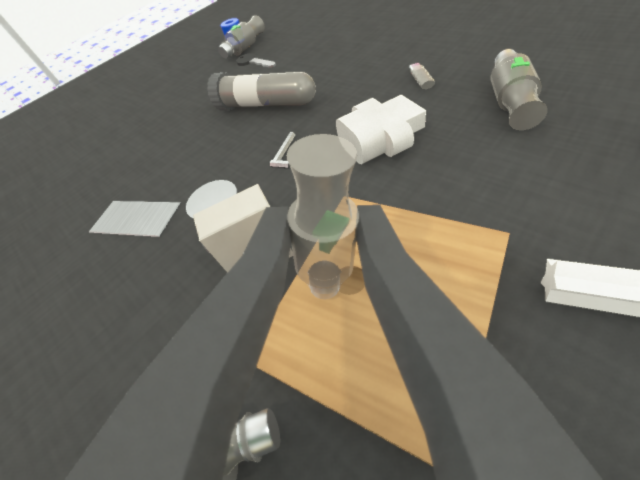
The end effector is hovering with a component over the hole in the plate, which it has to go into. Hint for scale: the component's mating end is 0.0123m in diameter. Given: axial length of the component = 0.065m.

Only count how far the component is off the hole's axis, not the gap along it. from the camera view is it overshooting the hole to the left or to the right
to the left
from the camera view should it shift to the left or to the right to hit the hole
to the right
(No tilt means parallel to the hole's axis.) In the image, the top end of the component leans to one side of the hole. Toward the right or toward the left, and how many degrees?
Toward the right, 11°
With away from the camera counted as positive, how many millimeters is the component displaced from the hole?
-1 mm
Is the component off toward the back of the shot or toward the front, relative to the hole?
Toward the front
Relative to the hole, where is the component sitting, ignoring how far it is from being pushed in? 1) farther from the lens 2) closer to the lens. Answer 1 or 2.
2
